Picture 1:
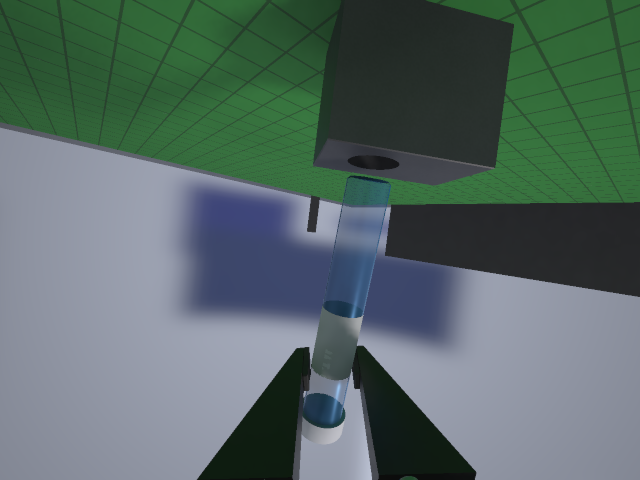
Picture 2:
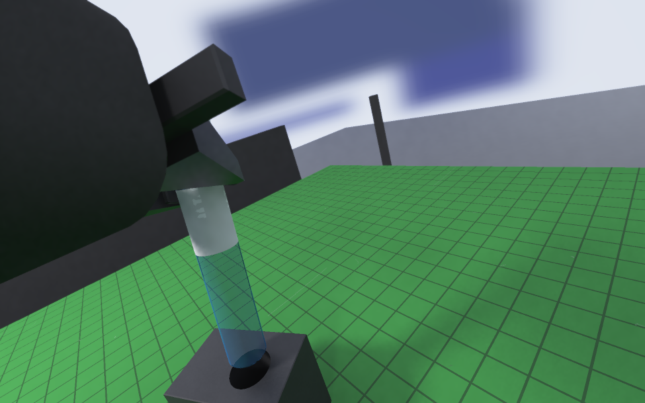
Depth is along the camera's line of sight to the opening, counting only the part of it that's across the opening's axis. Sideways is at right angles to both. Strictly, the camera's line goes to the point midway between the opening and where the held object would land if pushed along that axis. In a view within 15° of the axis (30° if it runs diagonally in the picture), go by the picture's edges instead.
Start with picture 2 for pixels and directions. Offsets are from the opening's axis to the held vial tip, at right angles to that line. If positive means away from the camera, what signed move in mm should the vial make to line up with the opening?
-1.4 mm
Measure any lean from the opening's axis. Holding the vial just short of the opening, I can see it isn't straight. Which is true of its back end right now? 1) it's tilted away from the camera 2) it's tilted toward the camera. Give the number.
1
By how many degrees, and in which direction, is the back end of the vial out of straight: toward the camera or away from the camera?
3°, away from the camera
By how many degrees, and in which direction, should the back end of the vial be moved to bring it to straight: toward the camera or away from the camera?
3°, toward the camera
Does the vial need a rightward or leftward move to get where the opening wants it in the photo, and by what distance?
Leftward, 1.7 mm
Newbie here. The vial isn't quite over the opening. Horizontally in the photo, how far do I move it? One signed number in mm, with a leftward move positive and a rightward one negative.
+1.7 mm
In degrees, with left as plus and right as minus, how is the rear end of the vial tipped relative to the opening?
-8°
